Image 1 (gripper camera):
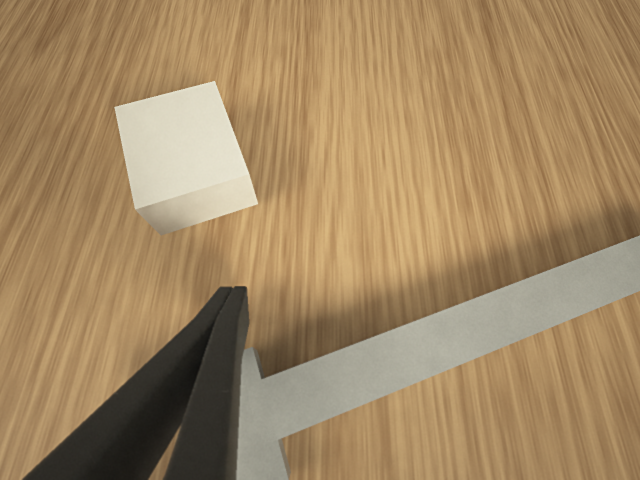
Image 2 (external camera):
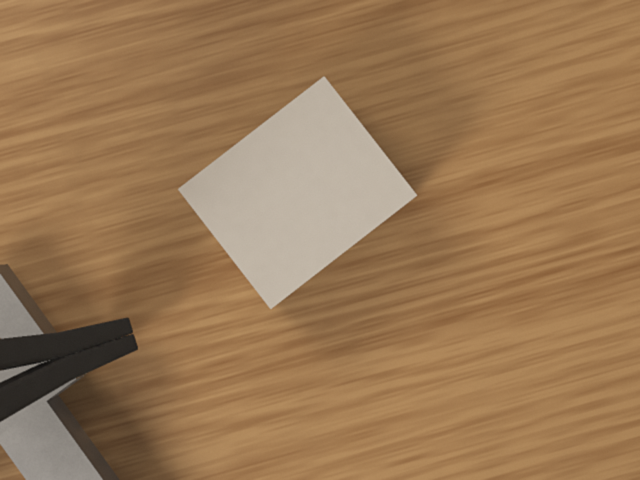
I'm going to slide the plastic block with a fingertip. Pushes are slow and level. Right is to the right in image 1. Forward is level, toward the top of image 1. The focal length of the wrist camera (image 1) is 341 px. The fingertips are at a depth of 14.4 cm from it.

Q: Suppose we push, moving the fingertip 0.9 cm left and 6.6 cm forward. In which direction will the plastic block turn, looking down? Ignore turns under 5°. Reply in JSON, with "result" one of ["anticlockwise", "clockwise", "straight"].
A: {"result": "anticlockwise"}

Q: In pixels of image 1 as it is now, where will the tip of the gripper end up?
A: (229, 174)

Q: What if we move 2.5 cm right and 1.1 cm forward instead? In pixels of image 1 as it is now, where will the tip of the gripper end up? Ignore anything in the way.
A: (295, 280)

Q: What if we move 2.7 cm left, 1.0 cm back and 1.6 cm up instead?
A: (147, 322)

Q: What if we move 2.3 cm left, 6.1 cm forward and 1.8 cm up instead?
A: (187, 161)
